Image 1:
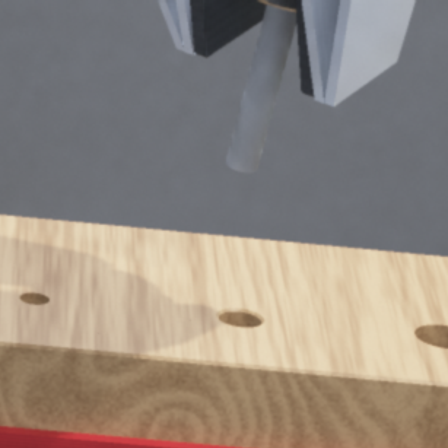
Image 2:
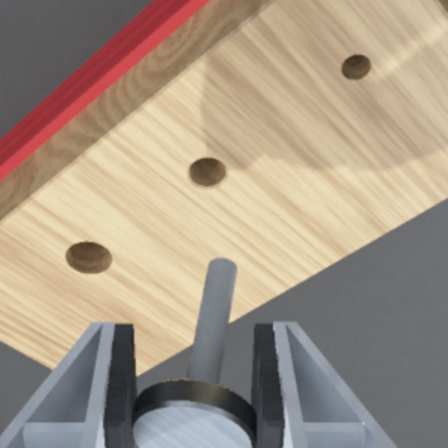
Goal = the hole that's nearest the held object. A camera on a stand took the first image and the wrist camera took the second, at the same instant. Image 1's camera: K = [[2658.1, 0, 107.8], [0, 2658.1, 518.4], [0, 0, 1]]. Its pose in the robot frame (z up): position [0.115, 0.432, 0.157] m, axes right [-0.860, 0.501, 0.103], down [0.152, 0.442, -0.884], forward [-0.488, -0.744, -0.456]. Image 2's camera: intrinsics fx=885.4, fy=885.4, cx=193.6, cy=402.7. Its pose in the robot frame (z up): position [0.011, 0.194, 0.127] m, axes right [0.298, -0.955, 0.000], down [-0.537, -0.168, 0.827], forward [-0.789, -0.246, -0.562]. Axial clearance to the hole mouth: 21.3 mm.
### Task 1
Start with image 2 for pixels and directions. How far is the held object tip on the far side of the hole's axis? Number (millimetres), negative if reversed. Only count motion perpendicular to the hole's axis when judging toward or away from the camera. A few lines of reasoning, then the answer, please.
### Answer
Image 2: tip at [222, 268], hole at [207, 173]
Image 1: tip at [241, 165], hole at [240, 317]
Let g be the gap along the axis, d the offset away from image 2's camera, and s the offset to the right in image 2
s ≈ 2.0 mm
In image 2 it looks 12.9 mm out along the axis: 0.66 g + 0.75 d - 0.01 s = 12.9
In image 1 it looks 19.7 mm out along the axis: 0.92 g + 0.31 d + 0.22 s = 19.7
Solving: g = 21.5 mm, d = -1.7 mm
So: -1.7
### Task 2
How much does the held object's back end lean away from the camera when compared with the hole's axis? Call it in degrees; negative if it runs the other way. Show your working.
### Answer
Tip at [222, 268]
20 mm back along its center line: [202, 382]
If it were straight, that would be at [225, 384]
The difference has a component of 0.6 px towards the camera
At about 4.55 px/mm, that's 0.6 / 4.55 = 0.1 mm
Its back end leans asin(0.1 / 20) = 0° that way
So: 0
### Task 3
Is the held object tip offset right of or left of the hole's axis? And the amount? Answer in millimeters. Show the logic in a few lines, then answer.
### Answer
Tip at [222, 268], hole at [207, 173]
Gap along the axis ≈ 21.3 mm
Pushed straight in, it lands at [220, 165]
Its miss has a component of 12.9 px right
Scale that way ≈ 6.48 px/mm
Offset = 12.9 / 6.48 = 2.0 mm
So: right, 2.0 mm
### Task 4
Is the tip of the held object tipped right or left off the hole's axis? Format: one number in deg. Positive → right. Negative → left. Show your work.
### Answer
Tip at [222, 268]
20 mm back along its center line: [202, 382]
If it were straight, that would be at [225, 384]
The difference has a component of 23.4 px left
At about 7.84 px/mm, that's 23.4 / 7.84 = 3.0 mm
Its back end leans asin(3.0 / 20) = 9° that way, so its tip points right
So: +9
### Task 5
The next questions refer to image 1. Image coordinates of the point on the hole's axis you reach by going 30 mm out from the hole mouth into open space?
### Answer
[269, 103]
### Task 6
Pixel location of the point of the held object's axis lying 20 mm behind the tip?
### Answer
[279, 24]
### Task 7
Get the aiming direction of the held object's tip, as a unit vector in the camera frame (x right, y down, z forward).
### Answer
[-0.21, 0.82, 0.54]
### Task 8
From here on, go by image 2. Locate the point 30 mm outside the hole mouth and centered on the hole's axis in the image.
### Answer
[209, 323]
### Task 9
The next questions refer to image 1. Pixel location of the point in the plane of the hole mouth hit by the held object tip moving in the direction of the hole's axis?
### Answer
[221, 315]
